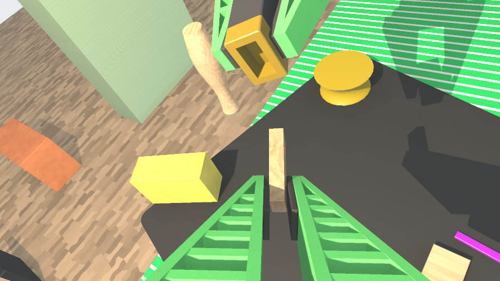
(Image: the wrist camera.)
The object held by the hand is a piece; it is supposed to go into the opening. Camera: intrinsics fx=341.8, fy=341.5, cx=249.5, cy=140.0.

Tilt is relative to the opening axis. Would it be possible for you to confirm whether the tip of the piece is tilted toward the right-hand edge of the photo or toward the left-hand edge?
It is tilted toward the left-hand edge.
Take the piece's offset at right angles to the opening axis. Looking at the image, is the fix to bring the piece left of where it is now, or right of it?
The fix is to bring it left.
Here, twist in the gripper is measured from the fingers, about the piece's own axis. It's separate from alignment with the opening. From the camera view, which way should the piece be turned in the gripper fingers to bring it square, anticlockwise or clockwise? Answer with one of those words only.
clockwise
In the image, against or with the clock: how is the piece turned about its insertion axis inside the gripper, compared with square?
against the clock
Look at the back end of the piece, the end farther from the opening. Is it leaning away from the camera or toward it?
Away
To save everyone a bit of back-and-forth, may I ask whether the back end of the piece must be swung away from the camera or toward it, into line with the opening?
Toward
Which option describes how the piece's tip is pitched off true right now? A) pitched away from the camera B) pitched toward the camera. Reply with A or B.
B
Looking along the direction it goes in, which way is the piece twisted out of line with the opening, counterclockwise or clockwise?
It's twisted 21° clockwise out of line.
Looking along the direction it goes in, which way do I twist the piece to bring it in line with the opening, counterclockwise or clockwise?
Twist it 21° counterclockwise.
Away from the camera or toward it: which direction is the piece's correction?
Toward the camera.
